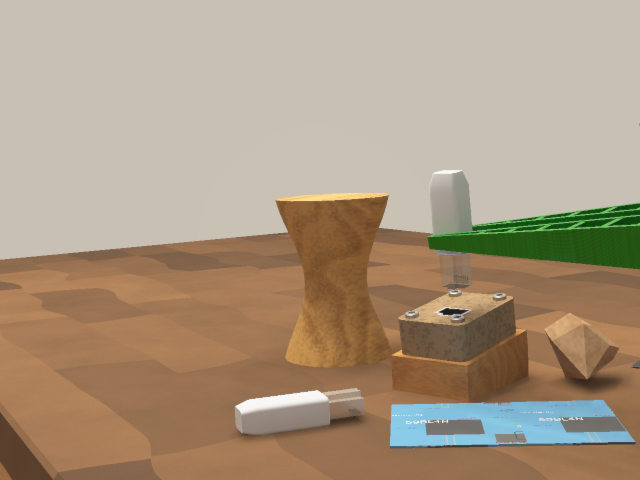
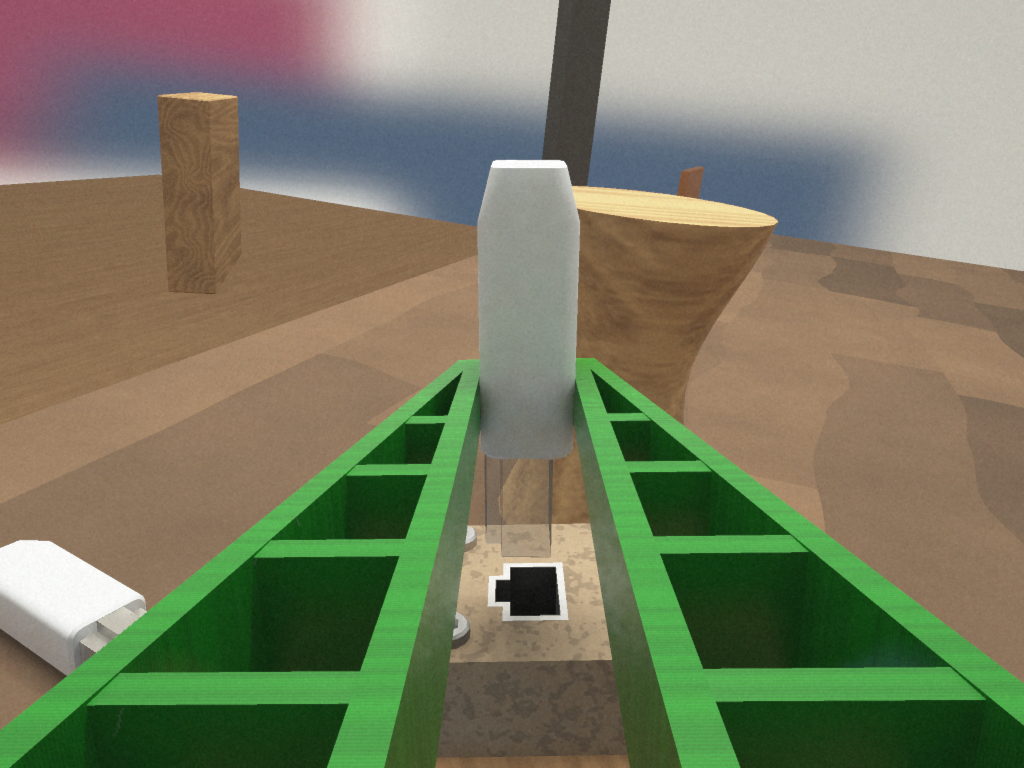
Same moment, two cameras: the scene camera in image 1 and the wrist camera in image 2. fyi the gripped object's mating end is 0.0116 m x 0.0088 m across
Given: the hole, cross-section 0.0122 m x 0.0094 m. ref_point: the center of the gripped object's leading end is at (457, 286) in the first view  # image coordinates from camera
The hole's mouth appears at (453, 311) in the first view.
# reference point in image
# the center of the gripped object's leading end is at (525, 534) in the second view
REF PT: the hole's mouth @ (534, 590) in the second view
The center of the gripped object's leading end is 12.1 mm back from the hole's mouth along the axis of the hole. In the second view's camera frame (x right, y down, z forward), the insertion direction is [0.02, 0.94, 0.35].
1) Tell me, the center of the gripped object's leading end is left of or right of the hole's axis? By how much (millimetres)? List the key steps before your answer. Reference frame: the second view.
Tip at (525, 534), hole at (534, 590)
Gap along the axis ≈ 12.1 mm
Pushed straight in, it lands at (526, 607)
Its miss has a component of 7.4 px left
Scale that way ≈ 6.8 px/mm
Offset = 7.4 / 6.8 = 1.1 mm
Answer: 1.1 mm left

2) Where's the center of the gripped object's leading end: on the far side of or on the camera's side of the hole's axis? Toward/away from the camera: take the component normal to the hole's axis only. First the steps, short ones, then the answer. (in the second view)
The second view: tip at (525, 534), hole at (534, 590)
The first view: tip at (457, 286), hole at (453, 311)
Let g be the gap along the axis, d the offset away from the second view's camera, and s the offset to the right in the second view
s ≈ -1.1 mm
In the second view it looks 7.5 mm out along the axis: 0.82 g + 0.58 d = 7.5
In the first view it looks 2.8 mm across the axis (right is positive): -0.82 d + 0.57 s = 2.8
Solving: g = 12.1 mm, d = -4.2 mm
Answer: Camera's side

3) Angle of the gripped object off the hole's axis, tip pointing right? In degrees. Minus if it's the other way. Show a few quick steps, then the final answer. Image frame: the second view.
Tip at (525, 534)
30 mm back along its center line: (527, 327)
If it were straight, that would be at (522, 327)
The difference has a component of 4.8 px right
At about 7.97 px/mm, that's 4.8 / 7.97 = 0.6 mm
Its rear end leans asin(0.6 / 30) = 1° that way, so its tip points left
Answer: -1

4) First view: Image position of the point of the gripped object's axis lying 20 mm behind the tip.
(453, 240)

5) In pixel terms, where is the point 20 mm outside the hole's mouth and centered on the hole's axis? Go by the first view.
(448, 267)

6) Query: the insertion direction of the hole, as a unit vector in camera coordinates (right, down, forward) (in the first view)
[0.12, 0.97, 0.20]

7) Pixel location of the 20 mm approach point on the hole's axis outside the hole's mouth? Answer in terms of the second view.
(532, 470)

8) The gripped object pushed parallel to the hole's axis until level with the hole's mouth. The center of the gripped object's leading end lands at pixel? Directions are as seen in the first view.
(459, 312)
